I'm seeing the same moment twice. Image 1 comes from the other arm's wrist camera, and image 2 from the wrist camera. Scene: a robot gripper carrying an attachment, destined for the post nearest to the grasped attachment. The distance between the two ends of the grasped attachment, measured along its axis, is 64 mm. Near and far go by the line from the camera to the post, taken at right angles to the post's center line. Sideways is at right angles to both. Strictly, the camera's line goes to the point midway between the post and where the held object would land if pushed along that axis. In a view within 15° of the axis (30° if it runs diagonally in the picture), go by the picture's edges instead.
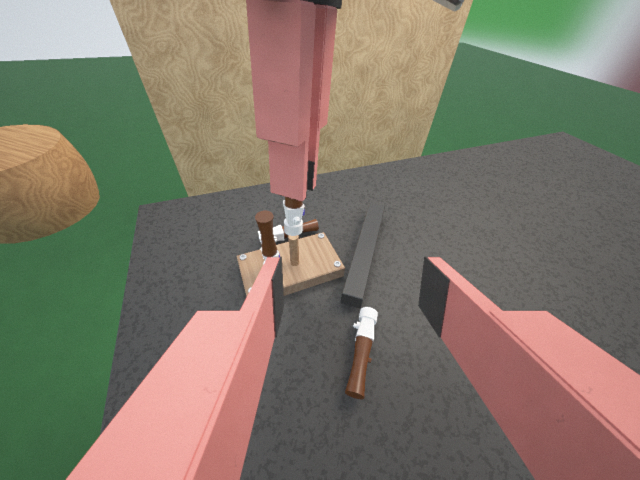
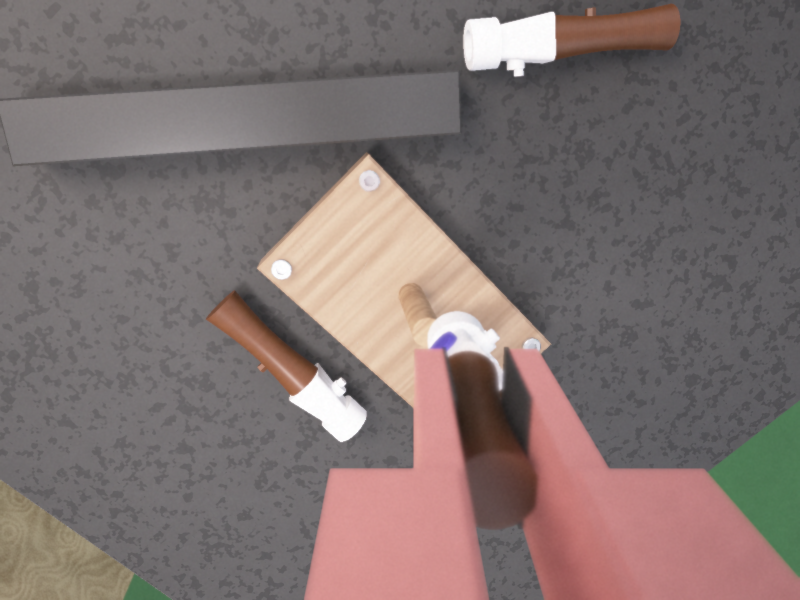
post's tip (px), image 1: (293, 236)
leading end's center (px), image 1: (293, 230)
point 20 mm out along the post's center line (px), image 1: (292, 218)
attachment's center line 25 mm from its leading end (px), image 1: (293, 203)
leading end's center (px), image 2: (456, 338)
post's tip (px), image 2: (427, 332)
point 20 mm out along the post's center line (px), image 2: (440, 361)
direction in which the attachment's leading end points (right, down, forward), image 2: [0.00, -0.29, 0.96]
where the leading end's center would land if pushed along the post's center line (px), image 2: (446, 321)
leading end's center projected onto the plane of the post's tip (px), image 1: (293, 241)
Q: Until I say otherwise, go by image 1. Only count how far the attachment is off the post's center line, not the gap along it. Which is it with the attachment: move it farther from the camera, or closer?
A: Move it farther from the camera, 6.0 mm.
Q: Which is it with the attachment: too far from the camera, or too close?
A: Too close to the camera, 6.0 mm.
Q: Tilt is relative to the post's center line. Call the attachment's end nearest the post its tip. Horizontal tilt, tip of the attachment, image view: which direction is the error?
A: Left
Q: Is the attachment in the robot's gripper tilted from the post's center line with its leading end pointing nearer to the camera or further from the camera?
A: nearer
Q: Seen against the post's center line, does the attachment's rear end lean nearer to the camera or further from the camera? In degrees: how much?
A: further, 5°
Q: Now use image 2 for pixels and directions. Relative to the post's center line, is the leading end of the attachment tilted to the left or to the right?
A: right
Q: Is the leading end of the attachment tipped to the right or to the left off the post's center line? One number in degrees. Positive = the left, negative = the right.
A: -6
